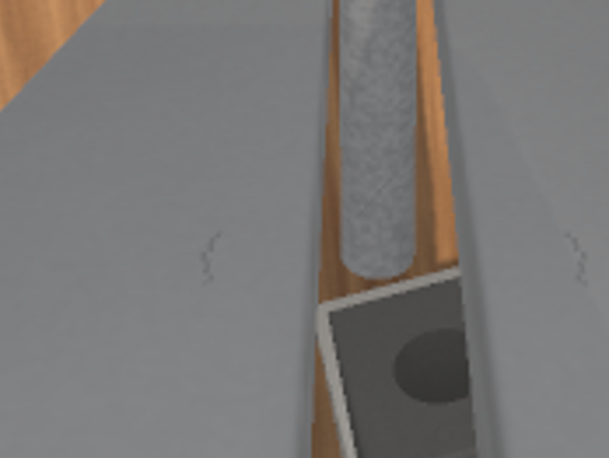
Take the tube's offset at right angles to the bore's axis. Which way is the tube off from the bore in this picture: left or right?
left
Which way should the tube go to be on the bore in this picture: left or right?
right
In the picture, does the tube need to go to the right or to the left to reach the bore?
It needs to go to the right.
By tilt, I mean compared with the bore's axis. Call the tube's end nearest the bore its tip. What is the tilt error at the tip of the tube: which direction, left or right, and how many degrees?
Left, 9°
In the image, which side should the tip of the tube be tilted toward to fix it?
Right
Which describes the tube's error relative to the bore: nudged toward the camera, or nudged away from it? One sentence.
It's nudged away from the camera.
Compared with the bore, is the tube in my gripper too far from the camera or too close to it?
It's too far from the camera.
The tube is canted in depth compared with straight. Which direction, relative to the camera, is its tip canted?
Toward the camera
